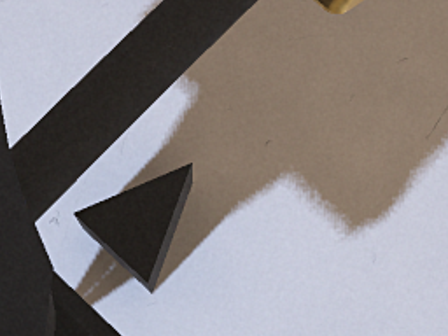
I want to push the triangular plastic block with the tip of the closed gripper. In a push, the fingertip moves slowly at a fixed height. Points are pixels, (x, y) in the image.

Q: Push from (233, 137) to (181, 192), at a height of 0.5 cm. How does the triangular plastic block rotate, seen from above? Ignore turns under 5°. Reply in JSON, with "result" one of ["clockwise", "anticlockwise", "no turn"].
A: {"result": "no turn"}
